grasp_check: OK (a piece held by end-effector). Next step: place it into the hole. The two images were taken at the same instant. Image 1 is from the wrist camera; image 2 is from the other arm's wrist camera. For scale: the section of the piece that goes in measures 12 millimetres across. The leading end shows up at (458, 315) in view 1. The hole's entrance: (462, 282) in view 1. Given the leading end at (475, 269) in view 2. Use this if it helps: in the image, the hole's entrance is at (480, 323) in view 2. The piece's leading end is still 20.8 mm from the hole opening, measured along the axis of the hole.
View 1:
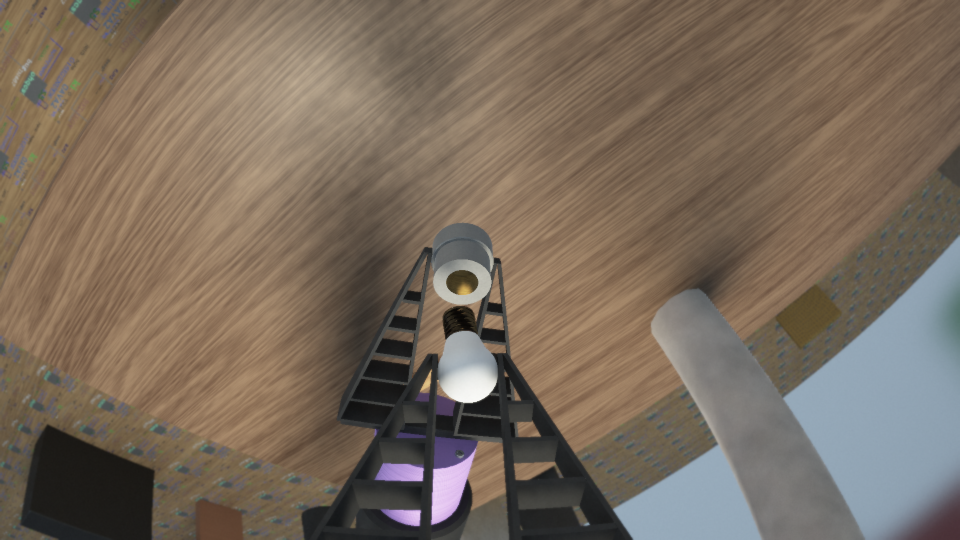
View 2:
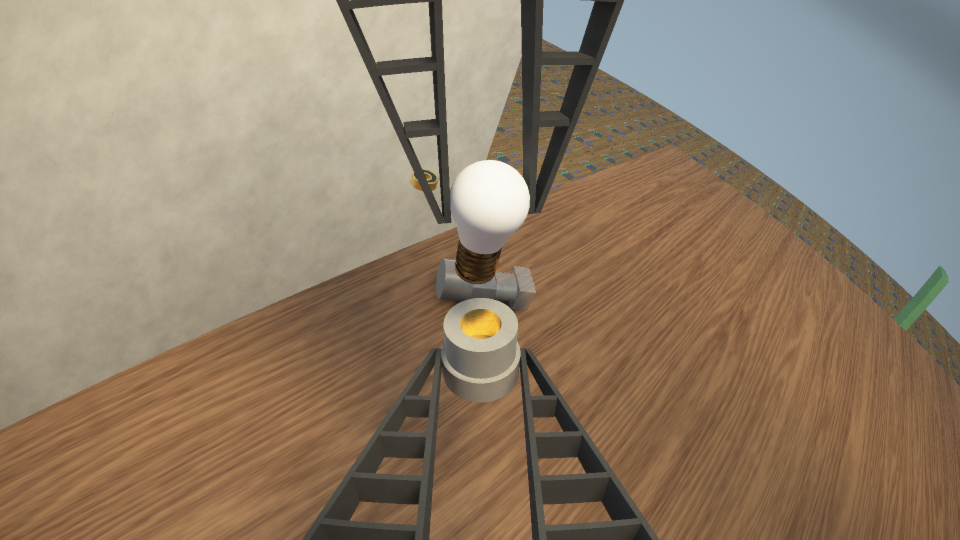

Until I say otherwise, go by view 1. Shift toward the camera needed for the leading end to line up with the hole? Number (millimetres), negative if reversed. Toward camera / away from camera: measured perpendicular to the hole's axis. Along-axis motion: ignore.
-1

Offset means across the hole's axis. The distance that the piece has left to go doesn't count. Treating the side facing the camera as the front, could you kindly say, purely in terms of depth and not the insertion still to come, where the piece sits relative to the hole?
In front of it

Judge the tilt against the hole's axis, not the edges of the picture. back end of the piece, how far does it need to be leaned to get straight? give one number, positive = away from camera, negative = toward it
-7°

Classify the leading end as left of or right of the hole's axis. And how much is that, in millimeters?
Left, 1 mm

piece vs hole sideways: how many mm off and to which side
1 mm, left

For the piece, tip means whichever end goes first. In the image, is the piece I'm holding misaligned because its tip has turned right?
No

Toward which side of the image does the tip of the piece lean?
Left
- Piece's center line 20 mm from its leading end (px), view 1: (465, 360)
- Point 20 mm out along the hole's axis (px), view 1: (462, 317)
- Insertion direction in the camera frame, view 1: [-0.03, -0.61, 0.79]
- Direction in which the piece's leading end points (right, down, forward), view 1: [-0.15, -0.70, 0.70]
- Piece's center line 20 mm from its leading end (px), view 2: (486, 215)
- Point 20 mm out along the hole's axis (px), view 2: (480, 274)
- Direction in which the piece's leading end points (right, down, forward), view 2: [-0.15, 0.69, 0.71]
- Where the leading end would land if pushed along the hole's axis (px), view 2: (475, 320)
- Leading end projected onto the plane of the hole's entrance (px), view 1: (458, 280)

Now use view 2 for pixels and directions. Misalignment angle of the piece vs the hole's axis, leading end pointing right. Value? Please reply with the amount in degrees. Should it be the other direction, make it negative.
-9
